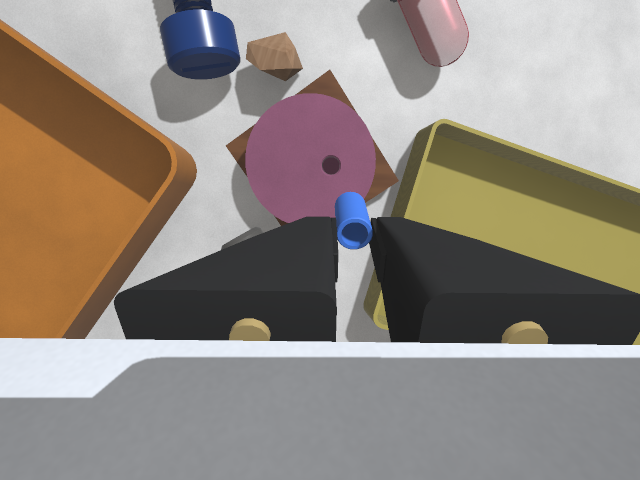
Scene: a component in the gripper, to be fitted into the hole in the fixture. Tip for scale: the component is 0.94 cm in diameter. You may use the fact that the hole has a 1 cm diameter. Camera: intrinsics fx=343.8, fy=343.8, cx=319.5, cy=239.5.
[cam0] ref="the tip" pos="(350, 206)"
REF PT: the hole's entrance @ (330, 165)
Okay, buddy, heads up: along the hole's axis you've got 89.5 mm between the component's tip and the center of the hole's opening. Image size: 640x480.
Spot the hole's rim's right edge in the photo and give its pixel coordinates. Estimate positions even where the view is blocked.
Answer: (339, 165)
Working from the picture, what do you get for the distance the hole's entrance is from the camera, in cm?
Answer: 19.4 cm
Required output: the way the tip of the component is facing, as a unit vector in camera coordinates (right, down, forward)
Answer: [0.01, -0.47, 0.88]
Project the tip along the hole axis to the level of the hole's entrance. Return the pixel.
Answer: (343, 188)
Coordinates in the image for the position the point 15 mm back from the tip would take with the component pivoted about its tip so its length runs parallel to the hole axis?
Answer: (352, 212)
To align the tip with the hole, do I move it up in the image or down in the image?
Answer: up
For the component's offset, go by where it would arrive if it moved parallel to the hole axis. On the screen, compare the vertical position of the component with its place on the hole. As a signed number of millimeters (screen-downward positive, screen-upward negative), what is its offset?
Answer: +13 mm
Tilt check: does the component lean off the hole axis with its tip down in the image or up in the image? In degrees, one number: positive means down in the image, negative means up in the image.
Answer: -16
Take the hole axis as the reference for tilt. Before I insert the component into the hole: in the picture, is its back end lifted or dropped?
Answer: Dropped
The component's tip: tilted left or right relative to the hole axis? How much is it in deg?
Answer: left, 2°
